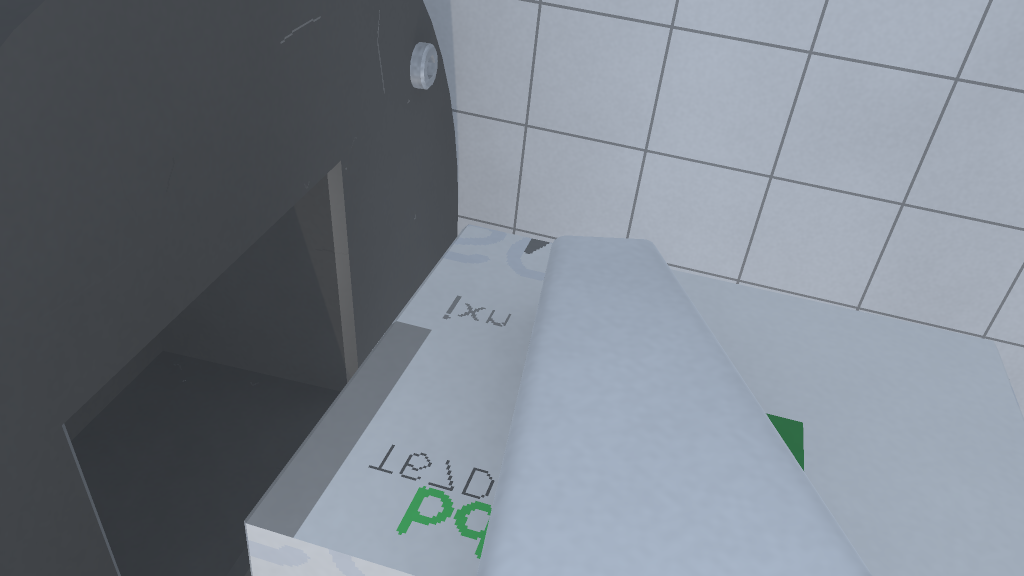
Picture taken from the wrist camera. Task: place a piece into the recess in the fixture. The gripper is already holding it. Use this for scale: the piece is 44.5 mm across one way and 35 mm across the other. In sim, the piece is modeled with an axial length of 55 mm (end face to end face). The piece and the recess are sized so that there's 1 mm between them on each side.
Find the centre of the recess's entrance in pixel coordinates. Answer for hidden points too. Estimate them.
(260, 405)
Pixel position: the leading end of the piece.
(380, 476)
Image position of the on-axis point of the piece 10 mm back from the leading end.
(476, 503)
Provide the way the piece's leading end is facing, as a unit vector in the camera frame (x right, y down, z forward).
[-0.96, -0.22, 0.18]
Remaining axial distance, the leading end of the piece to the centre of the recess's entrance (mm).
18.7 mm
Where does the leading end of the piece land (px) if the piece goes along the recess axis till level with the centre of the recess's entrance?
(212, 434)
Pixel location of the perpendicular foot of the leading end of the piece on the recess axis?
(413, 442)
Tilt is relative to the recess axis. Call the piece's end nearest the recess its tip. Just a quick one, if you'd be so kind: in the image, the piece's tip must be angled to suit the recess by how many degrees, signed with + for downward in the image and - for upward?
+2°
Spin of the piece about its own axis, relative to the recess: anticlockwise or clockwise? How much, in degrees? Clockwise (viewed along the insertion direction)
3° clockwise
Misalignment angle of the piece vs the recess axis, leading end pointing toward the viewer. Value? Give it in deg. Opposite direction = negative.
1
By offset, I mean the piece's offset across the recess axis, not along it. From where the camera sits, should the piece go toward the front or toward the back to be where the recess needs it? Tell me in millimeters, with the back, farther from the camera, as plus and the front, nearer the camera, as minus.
+8.7 mm
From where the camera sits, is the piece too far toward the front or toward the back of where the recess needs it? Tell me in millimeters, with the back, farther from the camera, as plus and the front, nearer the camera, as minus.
-8.7 mm
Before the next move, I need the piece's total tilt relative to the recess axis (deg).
2
